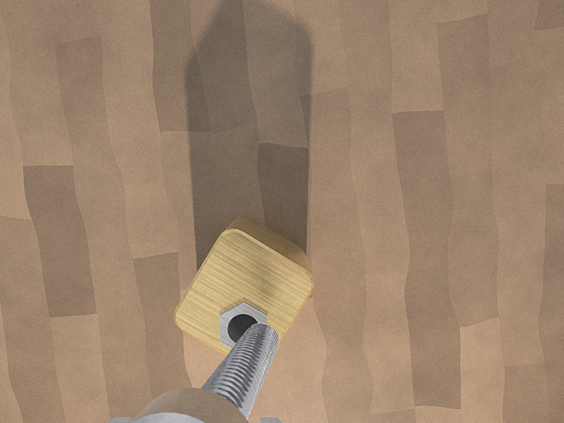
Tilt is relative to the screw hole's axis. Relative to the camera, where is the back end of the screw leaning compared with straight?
Toward the camera
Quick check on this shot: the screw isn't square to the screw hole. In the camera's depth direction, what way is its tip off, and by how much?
Away from the camera, 5.2°
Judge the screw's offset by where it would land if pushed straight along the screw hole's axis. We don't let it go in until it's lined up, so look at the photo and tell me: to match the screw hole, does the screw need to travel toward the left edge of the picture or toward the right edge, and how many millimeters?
Toward the left edge, 9 mm
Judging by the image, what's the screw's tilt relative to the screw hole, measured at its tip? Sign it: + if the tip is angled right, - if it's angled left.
9.1°
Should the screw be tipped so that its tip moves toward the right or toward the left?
Its tip should move toward the left.
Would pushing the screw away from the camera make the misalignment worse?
No
